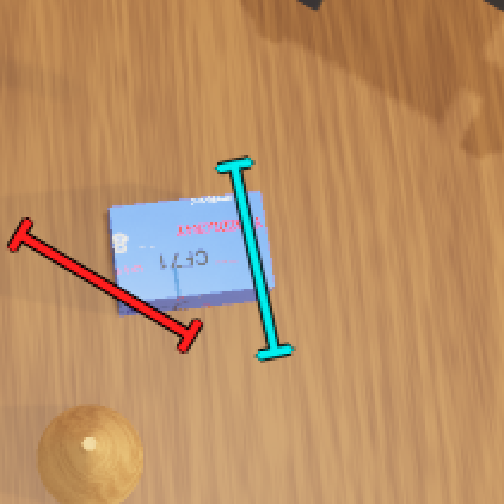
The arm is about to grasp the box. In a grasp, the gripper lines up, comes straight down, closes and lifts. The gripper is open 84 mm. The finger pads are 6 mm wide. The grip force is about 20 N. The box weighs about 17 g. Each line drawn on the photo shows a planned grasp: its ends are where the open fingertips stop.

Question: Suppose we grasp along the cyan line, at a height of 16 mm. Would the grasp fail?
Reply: No.
